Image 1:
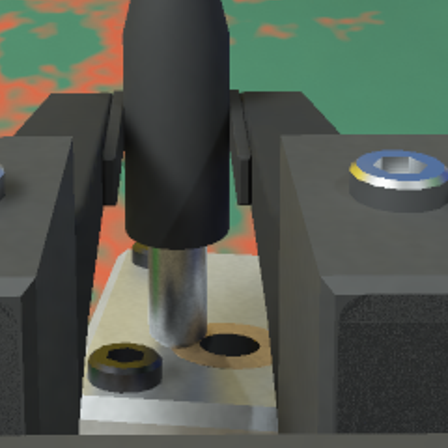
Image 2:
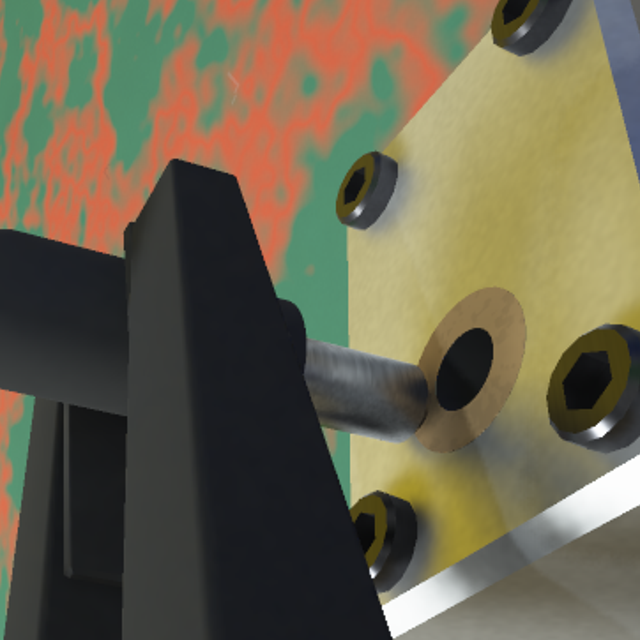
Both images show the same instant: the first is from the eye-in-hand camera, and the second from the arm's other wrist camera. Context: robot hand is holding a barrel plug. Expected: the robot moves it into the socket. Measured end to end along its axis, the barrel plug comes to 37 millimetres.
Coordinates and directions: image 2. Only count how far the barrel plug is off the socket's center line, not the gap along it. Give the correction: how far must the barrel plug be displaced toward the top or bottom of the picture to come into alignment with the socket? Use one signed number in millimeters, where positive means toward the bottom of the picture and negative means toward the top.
-3.5 mm
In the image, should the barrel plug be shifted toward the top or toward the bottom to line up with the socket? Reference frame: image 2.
Toward the top
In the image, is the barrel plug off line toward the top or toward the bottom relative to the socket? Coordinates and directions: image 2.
Toward the bottom
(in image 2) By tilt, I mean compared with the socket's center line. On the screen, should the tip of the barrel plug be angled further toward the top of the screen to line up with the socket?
No
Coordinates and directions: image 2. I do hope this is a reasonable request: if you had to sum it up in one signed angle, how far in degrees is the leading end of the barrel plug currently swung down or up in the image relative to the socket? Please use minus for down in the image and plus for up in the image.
+6.6°
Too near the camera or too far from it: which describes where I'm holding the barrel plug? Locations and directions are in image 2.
Too far from it.
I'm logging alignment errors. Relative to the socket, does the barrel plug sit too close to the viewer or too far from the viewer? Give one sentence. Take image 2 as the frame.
It sits too far from the viewer.
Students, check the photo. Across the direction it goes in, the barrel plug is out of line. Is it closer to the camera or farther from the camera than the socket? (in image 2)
Farther
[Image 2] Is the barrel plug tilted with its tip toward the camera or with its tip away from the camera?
It's tilted 4.4° with its tip away from the camera.
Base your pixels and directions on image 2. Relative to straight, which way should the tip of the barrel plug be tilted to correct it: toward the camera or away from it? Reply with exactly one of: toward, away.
toward
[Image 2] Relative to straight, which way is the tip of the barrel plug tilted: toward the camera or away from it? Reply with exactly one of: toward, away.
away
